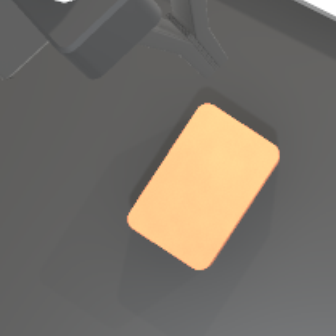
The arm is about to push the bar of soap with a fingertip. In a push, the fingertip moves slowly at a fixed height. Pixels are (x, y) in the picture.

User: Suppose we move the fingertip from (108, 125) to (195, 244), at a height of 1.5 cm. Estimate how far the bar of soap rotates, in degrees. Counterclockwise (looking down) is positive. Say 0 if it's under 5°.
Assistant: 47
